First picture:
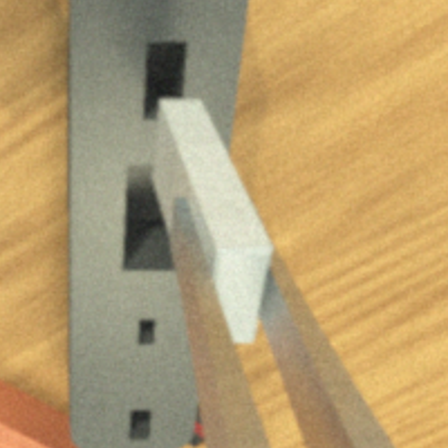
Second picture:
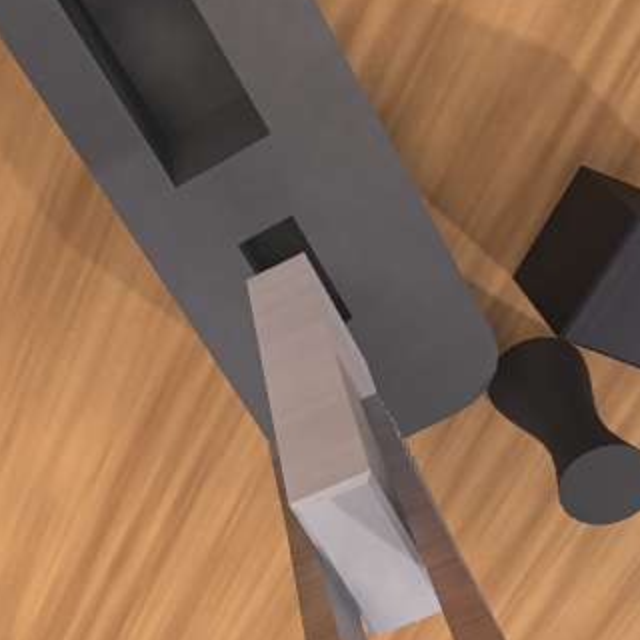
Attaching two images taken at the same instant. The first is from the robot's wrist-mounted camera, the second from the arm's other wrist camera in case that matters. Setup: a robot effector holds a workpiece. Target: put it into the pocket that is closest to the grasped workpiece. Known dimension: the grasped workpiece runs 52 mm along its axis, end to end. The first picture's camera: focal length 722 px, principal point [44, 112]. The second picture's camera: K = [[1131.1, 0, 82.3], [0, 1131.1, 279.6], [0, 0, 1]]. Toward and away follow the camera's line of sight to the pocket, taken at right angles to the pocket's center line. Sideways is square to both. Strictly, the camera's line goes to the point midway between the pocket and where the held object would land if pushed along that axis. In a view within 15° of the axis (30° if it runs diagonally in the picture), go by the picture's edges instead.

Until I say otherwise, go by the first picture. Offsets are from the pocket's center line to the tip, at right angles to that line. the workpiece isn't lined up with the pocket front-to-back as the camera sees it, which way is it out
back, away from the camera

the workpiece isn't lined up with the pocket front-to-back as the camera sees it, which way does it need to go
forward, toward the camera
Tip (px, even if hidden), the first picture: [175, 138]

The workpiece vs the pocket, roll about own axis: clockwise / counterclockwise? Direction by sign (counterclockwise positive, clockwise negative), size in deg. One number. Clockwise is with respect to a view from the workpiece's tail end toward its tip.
-1.3
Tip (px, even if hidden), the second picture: [306, 319]
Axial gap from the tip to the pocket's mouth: 20.1 mm
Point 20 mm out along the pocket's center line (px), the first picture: [177, 122]
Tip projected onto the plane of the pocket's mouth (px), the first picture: [162, 97]

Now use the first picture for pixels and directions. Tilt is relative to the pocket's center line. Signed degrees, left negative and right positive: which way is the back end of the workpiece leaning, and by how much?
+2.1°

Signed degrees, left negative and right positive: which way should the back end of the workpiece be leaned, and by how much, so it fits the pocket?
-2.1°
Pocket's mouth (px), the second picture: [296, 282]
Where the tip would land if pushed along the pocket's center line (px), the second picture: [285, 260]
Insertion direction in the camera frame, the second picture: [0.01, -0.44, 0.90]
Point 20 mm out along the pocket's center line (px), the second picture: [317, 342]
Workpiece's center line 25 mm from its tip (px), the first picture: [200, 204]
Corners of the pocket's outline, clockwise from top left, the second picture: [237, 245], [292, 215], [353, 318], [299, 345]
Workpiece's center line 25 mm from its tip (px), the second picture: [333, 417]
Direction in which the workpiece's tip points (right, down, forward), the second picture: [0.04, -0.46, 0.89]
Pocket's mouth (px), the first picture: [164, 81]
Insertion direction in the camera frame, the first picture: [0.00, -0.48, 0.87]

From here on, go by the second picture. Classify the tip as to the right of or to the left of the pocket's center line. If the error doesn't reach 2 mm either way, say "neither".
neither
